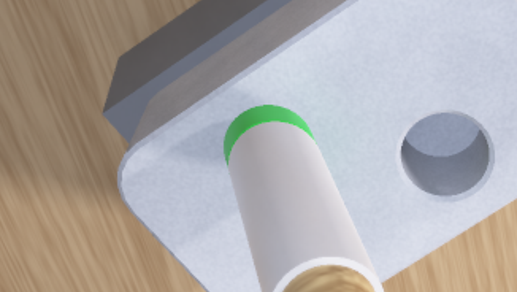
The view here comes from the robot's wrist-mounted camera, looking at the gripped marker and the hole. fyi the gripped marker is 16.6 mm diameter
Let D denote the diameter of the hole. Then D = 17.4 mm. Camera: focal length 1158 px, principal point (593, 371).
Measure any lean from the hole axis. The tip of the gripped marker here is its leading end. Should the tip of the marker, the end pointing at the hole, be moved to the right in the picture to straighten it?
Yes
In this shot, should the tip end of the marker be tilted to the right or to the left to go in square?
It should be tilted to the right.
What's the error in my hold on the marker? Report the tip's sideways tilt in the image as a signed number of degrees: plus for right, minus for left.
-11°
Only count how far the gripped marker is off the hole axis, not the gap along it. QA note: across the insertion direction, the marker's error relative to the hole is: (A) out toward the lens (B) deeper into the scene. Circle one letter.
A
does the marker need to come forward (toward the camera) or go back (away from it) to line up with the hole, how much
back, 1 mm
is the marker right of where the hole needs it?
no
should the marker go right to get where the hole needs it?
yes
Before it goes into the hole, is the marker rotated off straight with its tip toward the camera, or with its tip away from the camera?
It's rotated with its tip away from the camera.
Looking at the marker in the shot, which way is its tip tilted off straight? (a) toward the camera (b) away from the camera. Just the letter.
b
